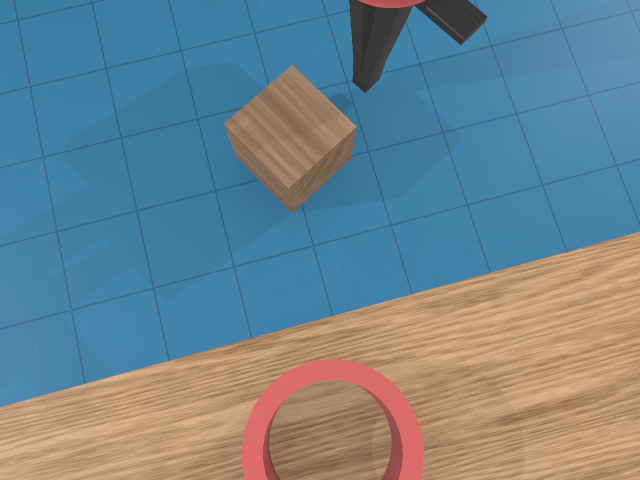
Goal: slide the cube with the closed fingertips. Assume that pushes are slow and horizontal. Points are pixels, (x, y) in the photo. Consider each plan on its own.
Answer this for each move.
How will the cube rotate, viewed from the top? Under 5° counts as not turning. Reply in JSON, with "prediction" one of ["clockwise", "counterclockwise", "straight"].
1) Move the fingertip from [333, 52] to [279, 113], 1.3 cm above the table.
{"prediction": "counterclockwise"}
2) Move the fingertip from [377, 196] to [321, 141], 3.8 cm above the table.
{"prediction": "counterclockwise"}
